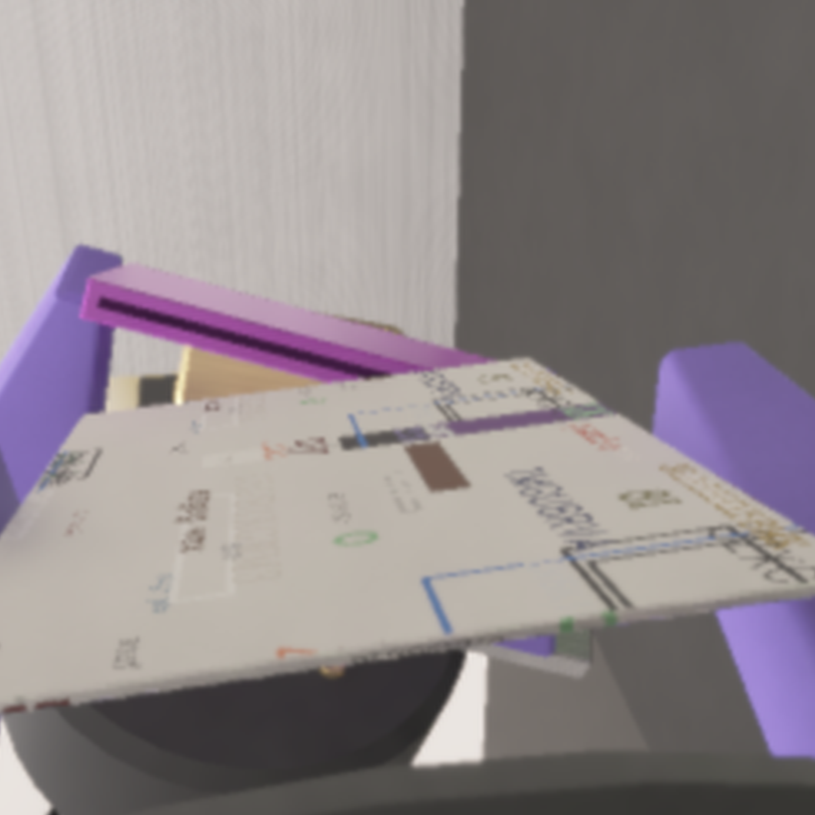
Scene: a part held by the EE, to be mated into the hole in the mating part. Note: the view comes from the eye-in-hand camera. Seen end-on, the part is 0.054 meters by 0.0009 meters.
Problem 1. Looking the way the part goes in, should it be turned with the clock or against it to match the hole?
With it

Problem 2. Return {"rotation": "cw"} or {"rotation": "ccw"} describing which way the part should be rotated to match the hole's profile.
{"rotation": "cw"}

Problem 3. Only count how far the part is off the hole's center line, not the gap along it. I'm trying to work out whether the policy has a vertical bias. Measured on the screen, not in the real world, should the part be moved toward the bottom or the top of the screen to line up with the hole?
Top

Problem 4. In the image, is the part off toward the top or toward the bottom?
Bottom

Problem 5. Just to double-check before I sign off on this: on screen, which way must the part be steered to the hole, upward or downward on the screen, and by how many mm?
Upward, 3 mm

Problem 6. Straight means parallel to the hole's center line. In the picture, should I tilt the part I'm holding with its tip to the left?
No

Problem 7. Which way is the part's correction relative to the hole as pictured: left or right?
Right

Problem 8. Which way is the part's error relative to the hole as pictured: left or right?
Left

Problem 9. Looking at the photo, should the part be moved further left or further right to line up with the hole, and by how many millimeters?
Further right, 1 mm
